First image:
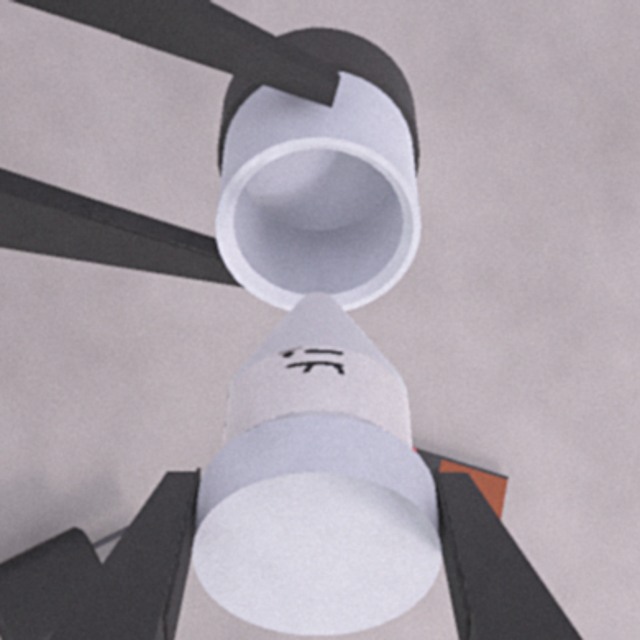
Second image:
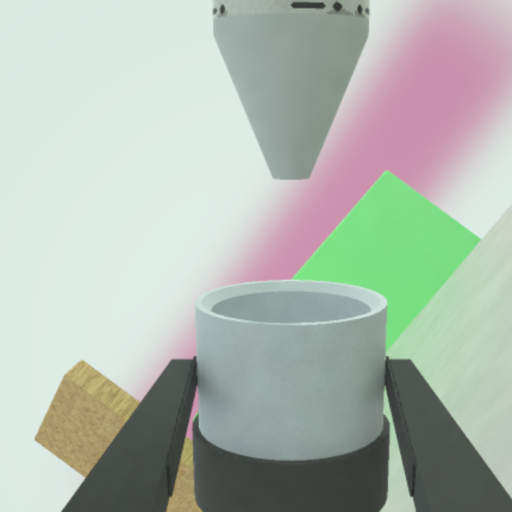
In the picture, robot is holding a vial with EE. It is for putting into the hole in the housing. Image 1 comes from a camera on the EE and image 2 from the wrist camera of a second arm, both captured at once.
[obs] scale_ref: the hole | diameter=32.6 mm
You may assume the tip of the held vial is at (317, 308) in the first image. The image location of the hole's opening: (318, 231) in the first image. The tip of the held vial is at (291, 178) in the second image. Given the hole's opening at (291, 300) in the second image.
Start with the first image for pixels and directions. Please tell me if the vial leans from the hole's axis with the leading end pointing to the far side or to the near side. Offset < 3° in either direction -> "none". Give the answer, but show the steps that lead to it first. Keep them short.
If it were straight, the vial would be seen about 37° from end-on
It's seen about 37° from end-on
Its back end leans 37 - 37 = 0°
So: none
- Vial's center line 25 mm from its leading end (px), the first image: (317, 403)
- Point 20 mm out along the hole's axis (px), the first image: (317, 294)
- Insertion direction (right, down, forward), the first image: [0.01, -0.71, 0.70]
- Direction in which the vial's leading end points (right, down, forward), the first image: [0.01, -0.71, 0.70]
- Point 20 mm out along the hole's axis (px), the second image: (291, 200)
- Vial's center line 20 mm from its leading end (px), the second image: (291, 69)
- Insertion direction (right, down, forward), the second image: [0.00, 0.96, 0.29]
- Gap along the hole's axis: 24.3 mm
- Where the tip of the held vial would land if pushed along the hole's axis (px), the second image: (291, 300)
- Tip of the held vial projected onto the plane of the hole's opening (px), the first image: (318, 231)
